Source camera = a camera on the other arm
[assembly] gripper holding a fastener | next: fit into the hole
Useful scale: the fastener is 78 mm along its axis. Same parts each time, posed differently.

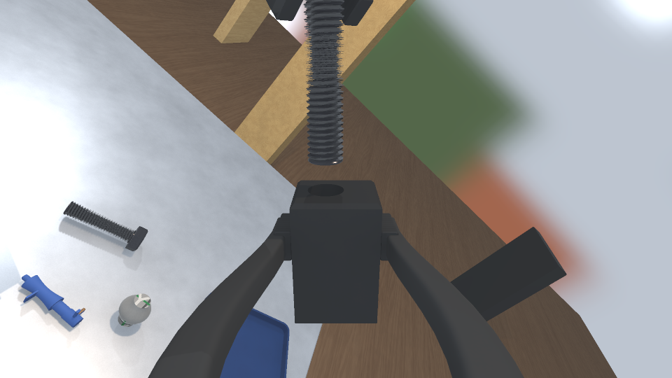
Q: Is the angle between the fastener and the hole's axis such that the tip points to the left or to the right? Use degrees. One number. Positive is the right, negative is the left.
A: 0.0

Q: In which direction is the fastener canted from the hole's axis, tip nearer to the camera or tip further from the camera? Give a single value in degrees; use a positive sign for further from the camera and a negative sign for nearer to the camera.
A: 0.0
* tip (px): (325, 161)
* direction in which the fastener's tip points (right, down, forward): [0.00, 0.94, 0.34]

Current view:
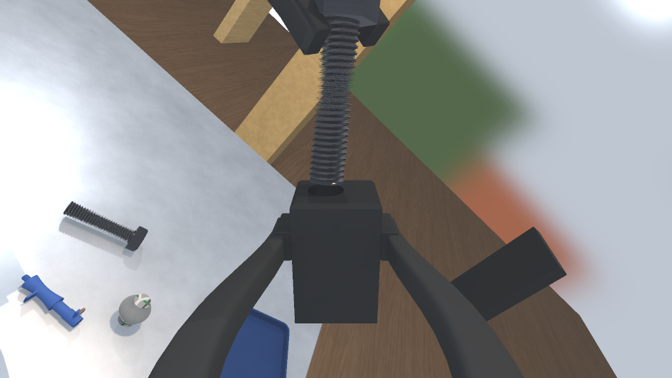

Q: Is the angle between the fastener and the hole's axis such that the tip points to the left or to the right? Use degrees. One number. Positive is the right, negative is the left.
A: -6.0

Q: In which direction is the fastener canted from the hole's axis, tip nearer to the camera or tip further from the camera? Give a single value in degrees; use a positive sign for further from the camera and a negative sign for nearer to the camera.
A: -4.5
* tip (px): (326, 181)
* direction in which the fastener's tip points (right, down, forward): [-0.10, 0.96, 0.26]

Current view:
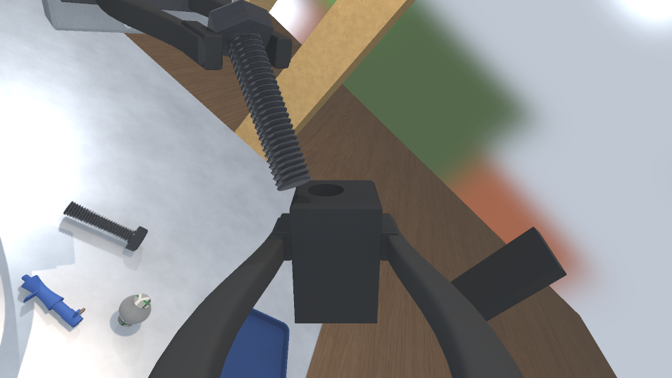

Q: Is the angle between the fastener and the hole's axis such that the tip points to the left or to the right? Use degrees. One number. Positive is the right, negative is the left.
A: 18.4

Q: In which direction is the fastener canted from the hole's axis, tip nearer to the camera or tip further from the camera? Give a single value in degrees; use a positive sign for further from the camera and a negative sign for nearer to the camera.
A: -26.3
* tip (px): (295, 184)
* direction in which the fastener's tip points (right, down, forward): [0.35, 0.94, -0.08]

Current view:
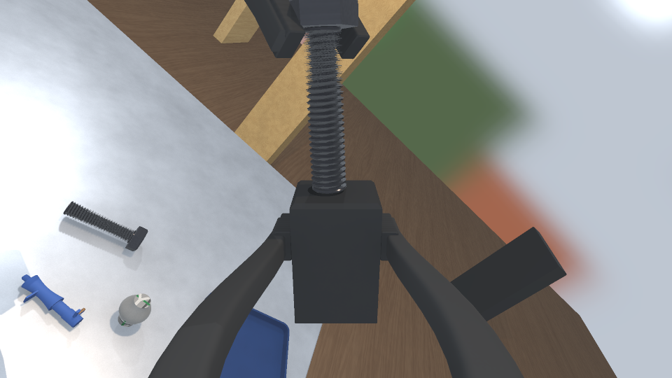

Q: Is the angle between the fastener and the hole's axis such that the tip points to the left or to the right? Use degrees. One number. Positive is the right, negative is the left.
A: 2.1

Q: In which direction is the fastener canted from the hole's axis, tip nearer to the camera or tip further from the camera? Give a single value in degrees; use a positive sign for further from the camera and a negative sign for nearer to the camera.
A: 0.2
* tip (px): (329, 188)
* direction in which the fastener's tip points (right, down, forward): [0.04, 0.94, 0.34]

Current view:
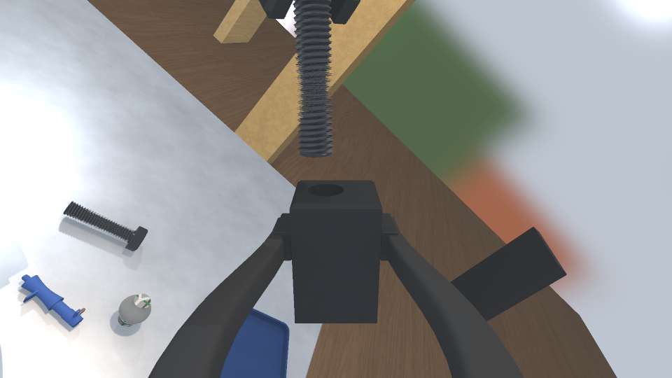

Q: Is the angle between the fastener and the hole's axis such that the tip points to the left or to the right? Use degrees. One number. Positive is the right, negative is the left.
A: 0.2

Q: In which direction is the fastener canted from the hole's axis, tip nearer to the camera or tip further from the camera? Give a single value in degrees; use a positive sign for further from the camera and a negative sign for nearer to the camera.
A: -4.9
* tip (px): (315, 154)
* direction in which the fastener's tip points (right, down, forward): [0.01, 0.97, 0.26]

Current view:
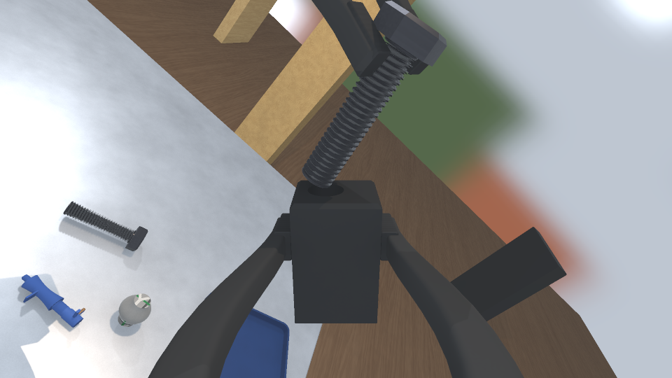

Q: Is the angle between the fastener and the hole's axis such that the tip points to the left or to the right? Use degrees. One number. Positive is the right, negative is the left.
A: -30.7

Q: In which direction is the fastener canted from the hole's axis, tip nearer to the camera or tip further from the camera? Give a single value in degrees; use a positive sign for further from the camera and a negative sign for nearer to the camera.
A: 11.8
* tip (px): (316, 177)
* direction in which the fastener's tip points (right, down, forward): [-0.52, 0.74, 0.43]

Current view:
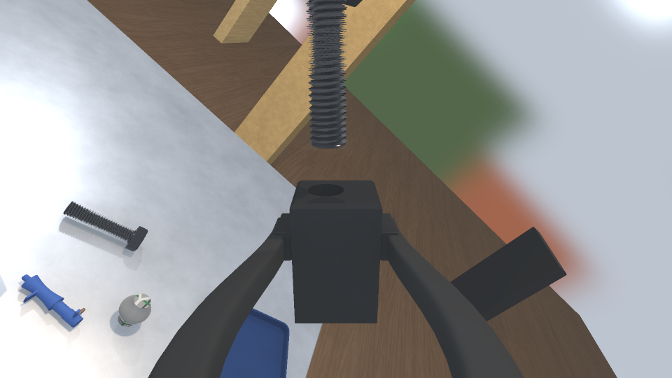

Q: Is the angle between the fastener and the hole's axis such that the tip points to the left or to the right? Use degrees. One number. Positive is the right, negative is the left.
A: 0.3

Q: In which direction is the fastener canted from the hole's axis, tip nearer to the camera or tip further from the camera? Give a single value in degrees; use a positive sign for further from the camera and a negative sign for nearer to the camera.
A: 1.8
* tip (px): (328, 144)
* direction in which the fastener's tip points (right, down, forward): [0.00, 0.93, 0.37]

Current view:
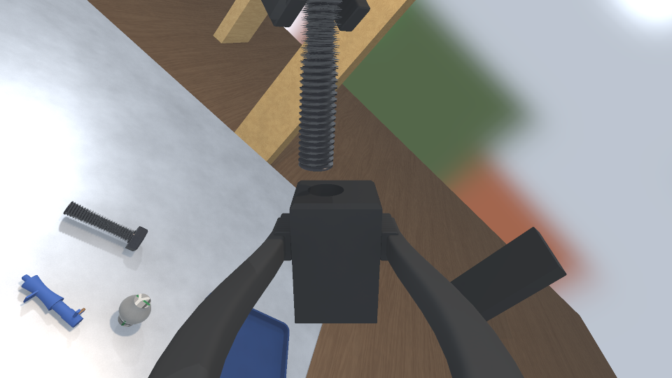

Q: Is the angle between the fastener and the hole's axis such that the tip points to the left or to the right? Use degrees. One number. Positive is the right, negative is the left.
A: -3.1

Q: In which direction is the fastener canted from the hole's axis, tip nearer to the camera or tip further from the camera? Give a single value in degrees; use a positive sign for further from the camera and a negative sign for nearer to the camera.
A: 3.7
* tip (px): (315, 165)
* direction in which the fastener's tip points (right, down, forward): [-0.06, 0.92, 0.40]
